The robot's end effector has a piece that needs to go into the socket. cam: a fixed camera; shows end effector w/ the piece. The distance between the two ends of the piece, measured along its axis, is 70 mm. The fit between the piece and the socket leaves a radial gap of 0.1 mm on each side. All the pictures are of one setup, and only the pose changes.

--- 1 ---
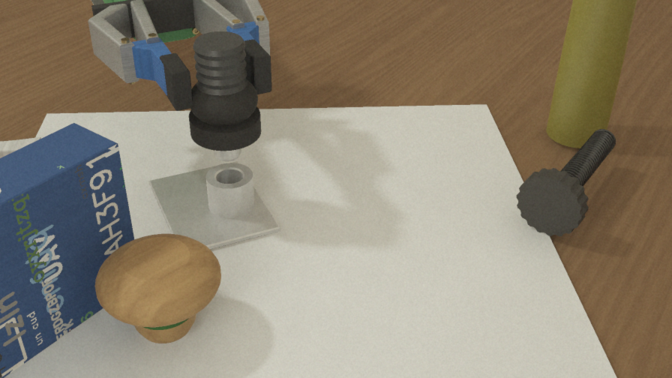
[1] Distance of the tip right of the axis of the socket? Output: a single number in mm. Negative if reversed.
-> 0.0
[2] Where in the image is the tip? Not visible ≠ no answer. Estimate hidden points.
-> [227, 155]
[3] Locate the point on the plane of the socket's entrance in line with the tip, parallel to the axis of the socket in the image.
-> [229, 175]

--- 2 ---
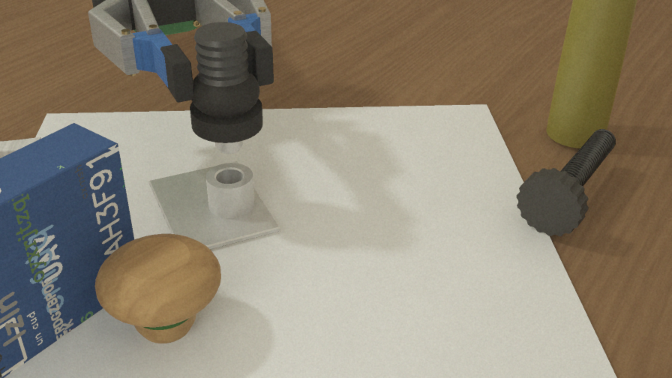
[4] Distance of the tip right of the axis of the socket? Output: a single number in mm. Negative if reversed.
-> +1.1
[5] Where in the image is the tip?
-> [229, 147]
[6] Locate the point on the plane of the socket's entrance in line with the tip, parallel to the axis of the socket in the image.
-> [231, 176]

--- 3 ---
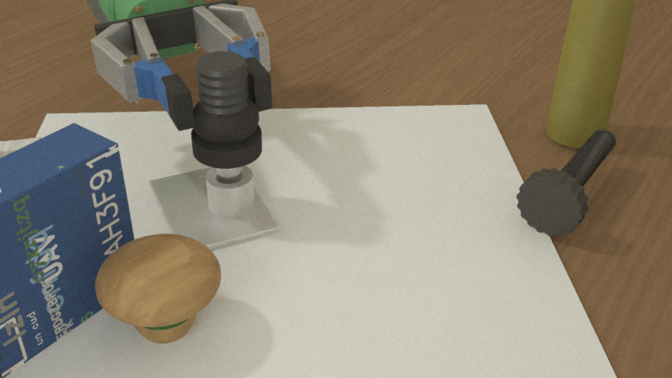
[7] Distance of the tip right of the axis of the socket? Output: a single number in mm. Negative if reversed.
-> 0.0
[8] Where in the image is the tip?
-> [229, 172]
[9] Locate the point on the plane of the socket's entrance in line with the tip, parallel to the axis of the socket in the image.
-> [229, 175]

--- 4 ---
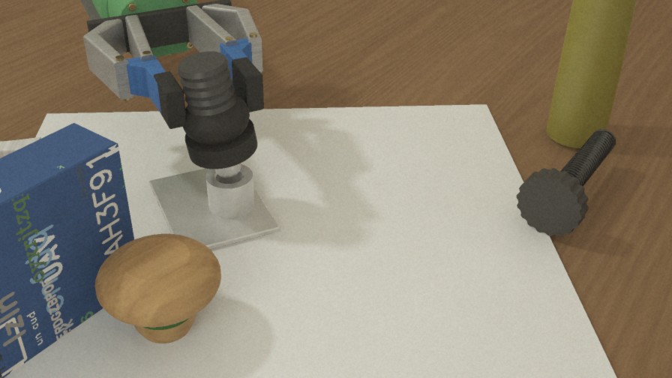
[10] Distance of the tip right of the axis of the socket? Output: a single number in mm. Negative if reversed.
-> 0.0
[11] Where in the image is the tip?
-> [229, 170]
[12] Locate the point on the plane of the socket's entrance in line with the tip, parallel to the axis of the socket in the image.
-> [229, 175]

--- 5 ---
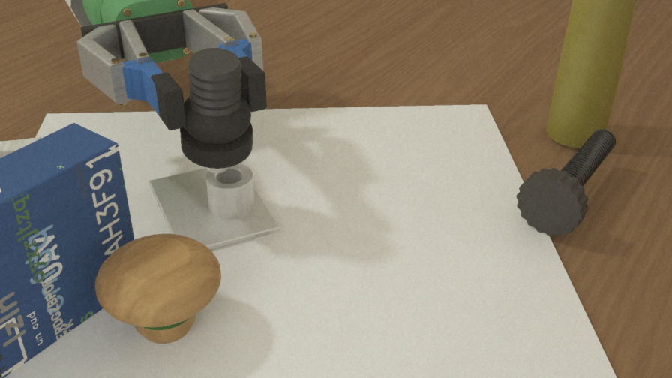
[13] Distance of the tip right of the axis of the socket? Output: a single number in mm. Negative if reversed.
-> -6.2
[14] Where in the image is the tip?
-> [217, 165]
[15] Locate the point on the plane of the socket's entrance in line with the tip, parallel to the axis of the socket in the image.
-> [218, 180]

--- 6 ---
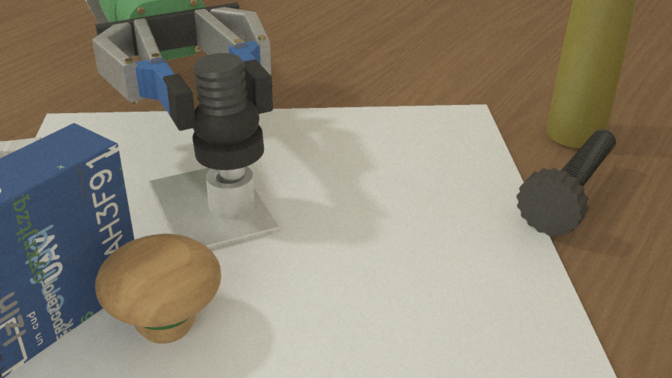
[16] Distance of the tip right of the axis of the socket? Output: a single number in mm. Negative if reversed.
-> +2.0
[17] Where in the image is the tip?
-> [232, 174]
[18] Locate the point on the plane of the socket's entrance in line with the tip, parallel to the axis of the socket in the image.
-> [232, 176]

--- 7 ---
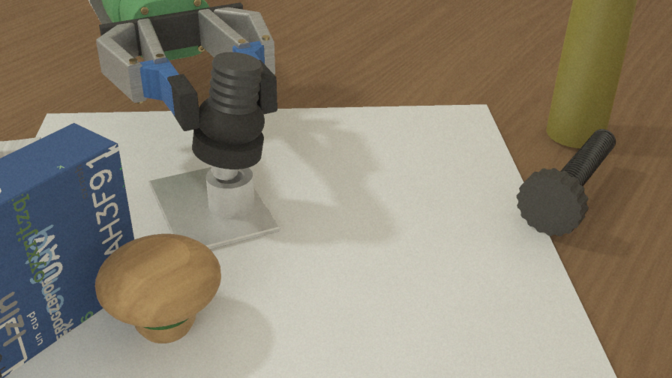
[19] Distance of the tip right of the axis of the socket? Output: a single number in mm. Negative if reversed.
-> -2.9
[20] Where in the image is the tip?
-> [224, 174]
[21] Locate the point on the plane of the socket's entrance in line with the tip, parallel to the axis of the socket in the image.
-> [224, 178]

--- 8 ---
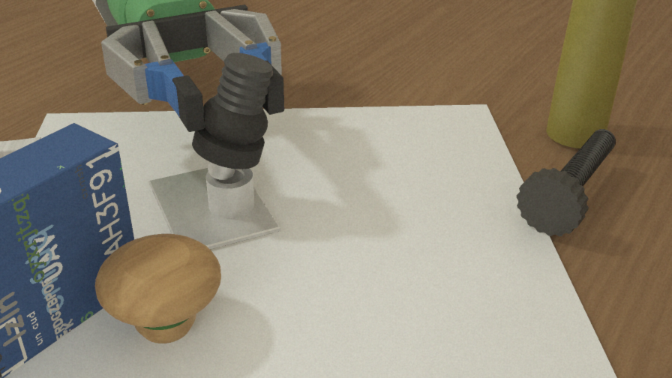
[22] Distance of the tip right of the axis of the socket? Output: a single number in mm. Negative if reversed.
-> -5.3
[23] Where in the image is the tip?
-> [219, 174]
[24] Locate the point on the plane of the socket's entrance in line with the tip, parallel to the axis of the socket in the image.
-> [220, 177]
